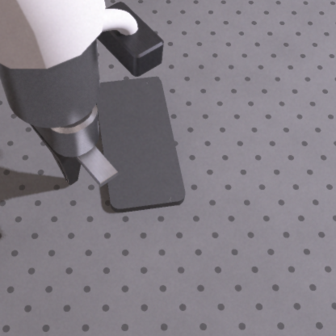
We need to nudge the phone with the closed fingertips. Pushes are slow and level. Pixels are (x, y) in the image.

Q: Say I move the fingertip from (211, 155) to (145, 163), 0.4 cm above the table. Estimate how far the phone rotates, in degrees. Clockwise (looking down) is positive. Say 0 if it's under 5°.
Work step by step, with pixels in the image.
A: In the image, it goes mostly left.
The center of mass is at (137, 140).
The push's line passes below the center of mass.
Pushing left, below the center of mass, turns it clockwise.
Answer: 21
